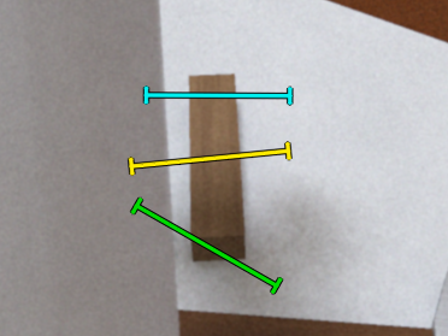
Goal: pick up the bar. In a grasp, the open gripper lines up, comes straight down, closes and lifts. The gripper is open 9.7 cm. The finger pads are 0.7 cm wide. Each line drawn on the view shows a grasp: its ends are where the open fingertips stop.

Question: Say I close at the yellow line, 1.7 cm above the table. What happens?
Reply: It's held firmly, and lifts cleanly.
